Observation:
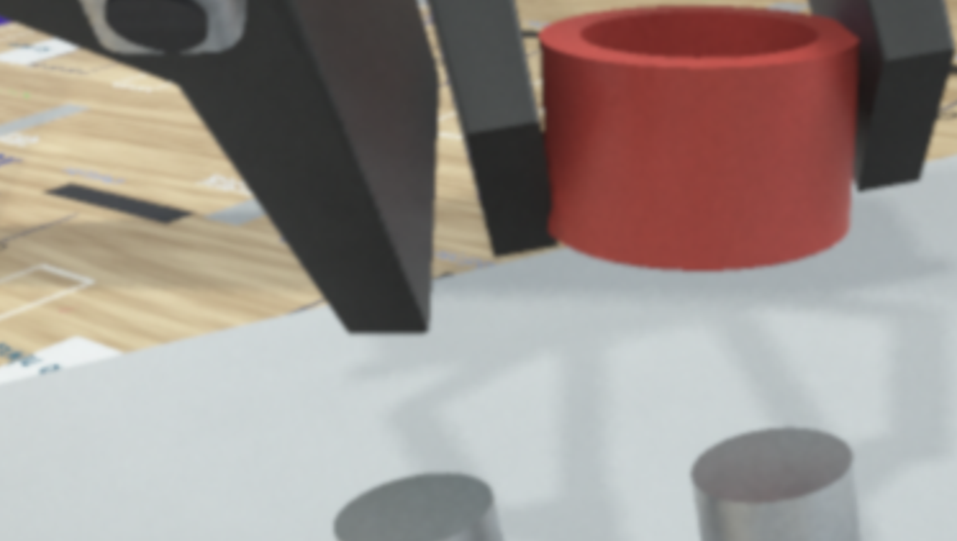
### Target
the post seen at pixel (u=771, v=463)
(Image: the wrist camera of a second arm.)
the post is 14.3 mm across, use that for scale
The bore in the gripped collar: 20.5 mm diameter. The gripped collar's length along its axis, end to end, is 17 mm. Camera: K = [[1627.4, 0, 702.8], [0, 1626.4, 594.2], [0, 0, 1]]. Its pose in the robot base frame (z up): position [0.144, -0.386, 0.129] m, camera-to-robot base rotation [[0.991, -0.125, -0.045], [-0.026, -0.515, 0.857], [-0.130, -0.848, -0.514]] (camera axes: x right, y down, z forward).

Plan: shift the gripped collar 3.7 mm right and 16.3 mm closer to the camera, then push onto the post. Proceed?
Not yet. Tilt the gripped collar's upper end 8° left, pivoting on its leading end. Then make that move, and slide it straight on.

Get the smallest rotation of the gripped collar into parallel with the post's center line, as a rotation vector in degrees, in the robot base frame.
[1, -8, 0]

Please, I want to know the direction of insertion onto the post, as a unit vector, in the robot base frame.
[0.00, 0.00, -1.00]

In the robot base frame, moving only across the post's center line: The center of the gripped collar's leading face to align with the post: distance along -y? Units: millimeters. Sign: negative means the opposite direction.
16.3

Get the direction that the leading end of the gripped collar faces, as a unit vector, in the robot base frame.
[-0.14, -0.02, -0.99]

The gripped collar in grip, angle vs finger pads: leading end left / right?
left

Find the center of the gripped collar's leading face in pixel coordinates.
[698, 224]

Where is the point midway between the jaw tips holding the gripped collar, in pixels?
[710, 159]

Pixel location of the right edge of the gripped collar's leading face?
[849, 223]

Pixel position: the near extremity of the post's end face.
[777, 501]

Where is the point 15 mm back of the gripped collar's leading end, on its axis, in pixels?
[699, 52]

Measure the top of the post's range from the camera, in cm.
14.2 cm

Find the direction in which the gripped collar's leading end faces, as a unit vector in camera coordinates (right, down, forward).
[-0.01, 0.87, 0.49]

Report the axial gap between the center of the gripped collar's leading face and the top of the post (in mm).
16.8 mm

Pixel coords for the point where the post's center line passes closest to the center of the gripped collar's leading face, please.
[749, 281]

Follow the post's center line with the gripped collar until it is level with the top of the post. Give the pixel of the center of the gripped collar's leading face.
[721, 393]
